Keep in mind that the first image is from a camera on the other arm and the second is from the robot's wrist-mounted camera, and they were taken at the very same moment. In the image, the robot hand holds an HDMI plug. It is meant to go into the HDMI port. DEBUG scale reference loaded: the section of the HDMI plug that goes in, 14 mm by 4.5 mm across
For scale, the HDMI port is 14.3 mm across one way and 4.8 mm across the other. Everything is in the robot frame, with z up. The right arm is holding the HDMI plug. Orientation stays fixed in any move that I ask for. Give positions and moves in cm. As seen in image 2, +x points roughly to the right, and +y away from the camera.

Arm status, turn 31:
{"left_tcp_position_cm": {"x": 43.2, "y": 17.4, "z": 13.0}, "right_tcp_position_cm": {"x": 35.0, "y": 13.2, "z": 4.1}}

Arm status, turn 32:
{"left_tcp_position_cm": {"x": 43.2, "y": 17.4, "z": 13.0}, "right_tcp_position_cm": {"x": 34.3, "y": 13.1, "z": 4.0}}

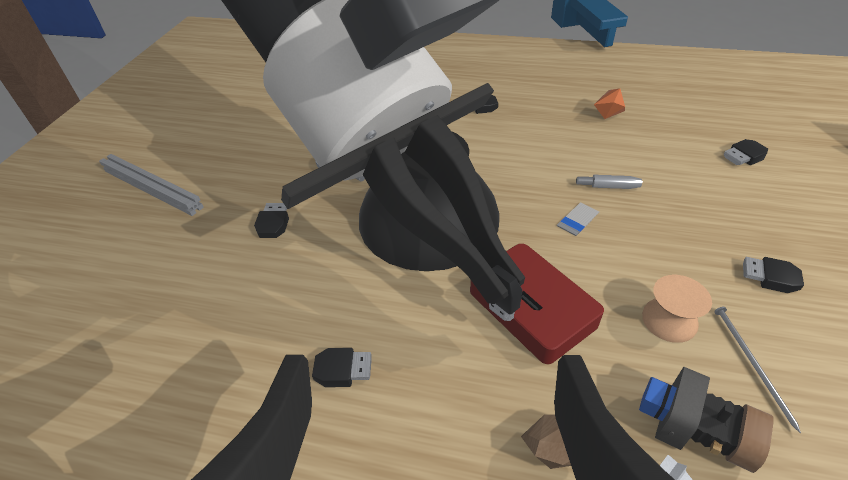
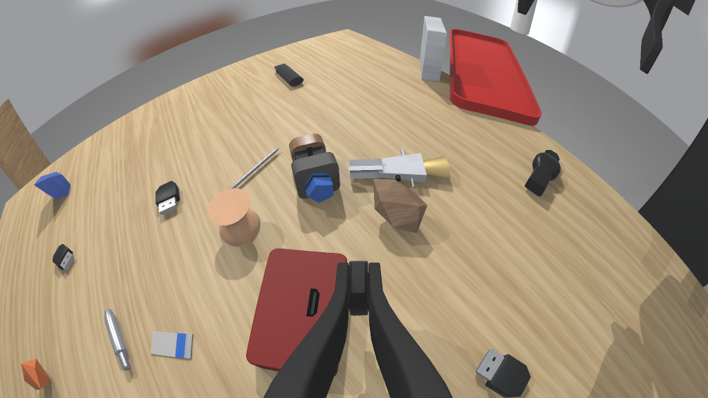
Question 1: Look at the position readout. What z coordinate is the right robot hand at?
4.0 cm
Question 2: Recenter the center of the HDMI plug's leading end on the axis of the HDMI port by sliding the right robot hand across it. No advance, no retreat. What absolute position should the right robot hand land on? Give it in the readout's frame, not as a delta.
{"x": 32.2, "y": 13.4, "z": 4.0}
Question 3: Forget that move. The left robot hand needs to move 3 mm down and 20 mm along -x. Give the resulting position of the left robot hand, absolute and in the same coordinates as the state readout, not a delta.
{"x": 41.2, "y": 17.4, "z": 12.7}
